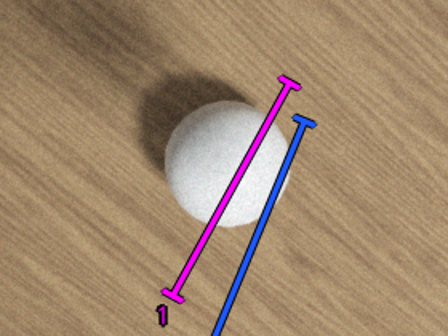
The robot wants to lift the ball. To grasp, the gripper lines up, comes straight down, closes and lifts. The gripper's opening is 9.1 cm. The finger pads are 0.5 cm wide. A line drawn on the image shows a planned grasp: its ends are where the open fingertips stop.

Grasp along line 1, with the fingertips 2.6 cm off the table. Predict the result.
It's held firmly, and lifts cleanly.
